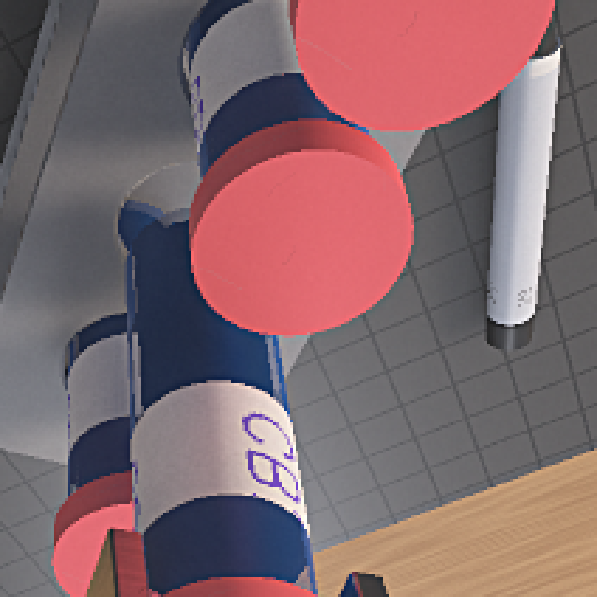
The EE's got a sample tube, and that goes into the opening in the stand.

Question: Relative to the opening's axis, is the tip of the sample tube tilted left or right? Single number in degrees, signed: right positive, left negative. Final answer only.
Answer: 0
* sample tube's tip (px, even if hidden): (194, 264)
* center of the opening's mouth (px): (190, 230)
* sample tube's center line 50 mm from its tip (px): (214, 477)
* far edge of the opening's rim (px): (195, 289)
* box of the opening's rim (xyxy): [117, 165, 263, 290]
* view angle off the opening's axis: 34 deg
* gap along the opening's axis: 8.3 mm
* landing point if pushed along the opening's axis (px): (191, 234)
